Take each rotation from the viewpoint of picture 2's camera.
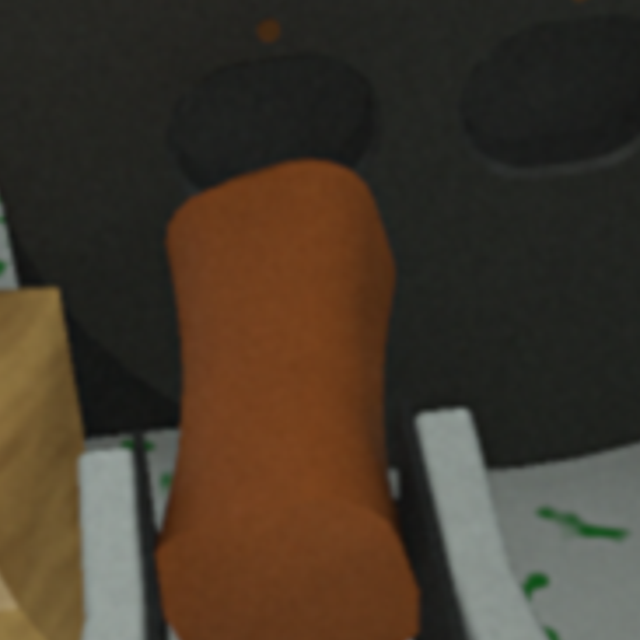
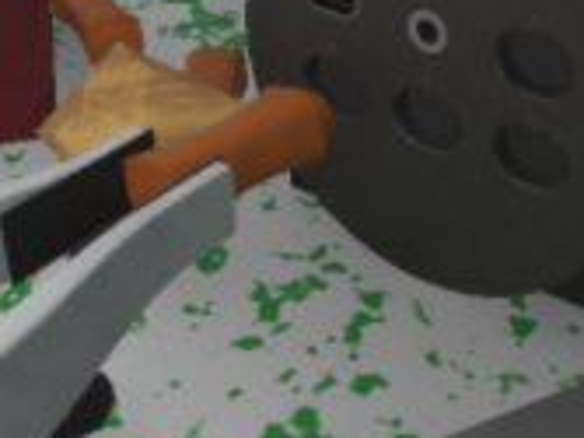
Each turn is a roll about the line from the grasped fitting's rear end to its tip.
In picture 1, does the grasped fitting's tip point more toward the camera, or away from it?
away

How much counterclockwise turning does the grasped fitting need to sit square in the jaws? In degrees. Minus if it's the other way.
-15
